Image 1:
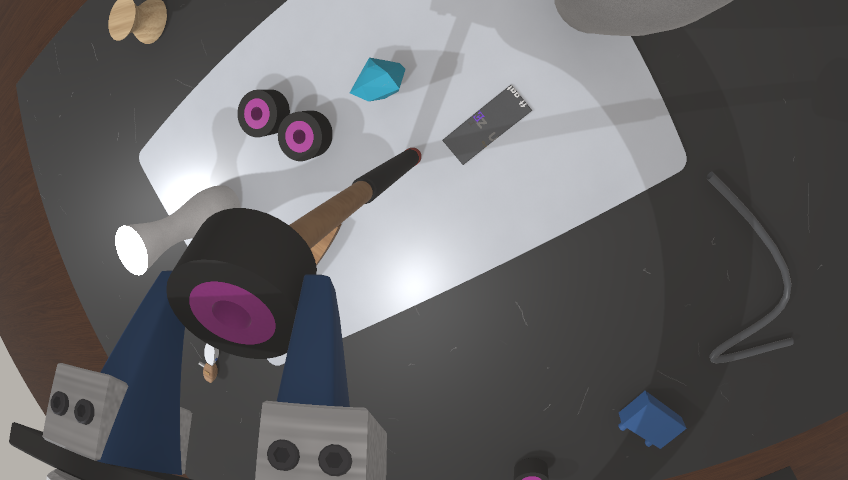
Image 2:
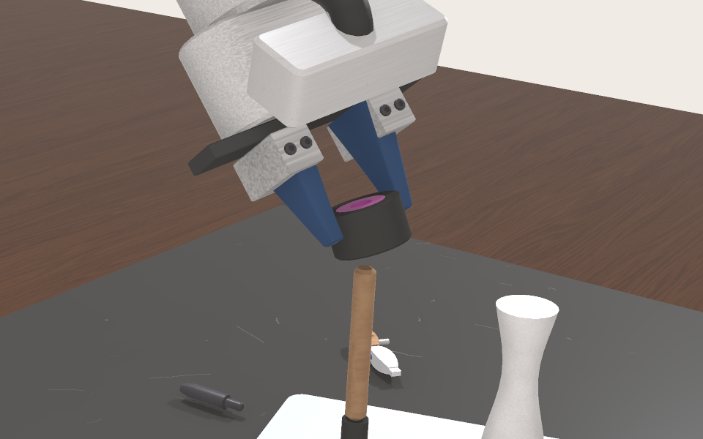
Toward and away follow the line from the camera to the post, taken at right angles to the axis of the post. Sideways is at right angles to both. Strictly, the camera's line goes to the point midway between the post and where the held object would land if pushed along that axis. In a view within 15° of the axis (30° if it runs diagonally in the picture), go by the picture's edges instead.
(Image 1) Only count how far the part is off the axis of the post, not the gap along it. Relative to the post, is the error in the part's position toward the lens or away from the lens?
Away from the lens
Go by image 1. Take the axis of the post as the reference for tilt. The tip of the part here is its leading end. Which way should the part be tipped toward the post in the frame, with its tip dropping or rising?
dropping
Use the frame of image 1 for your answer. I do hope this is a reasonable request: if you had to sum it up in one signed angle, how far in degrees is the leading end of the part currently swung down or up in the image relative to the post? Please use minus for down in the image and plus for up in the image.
+21°
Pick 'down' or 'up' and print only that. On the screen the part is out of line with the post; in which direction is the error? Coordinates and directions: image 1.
up
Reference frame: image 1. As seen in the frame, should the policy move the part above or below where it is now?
Below
